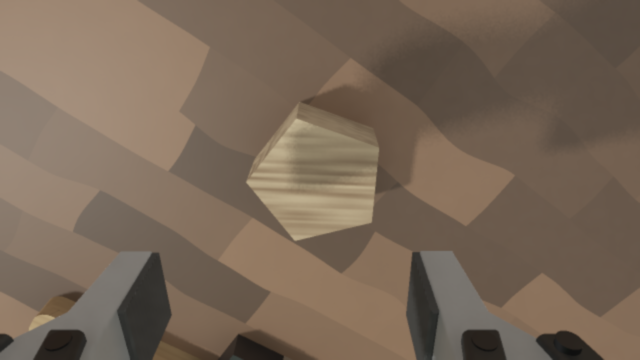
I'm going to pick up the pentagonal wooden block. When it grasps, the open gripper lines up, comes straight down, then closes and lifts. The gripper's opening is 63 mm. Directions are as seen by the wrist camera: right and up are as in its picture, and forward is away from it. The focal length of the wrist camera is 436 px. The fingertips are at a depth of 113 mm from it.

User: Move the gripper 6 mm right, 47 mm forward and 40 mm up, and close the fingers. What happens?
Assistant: It's held firmly, and lifts cleanly.
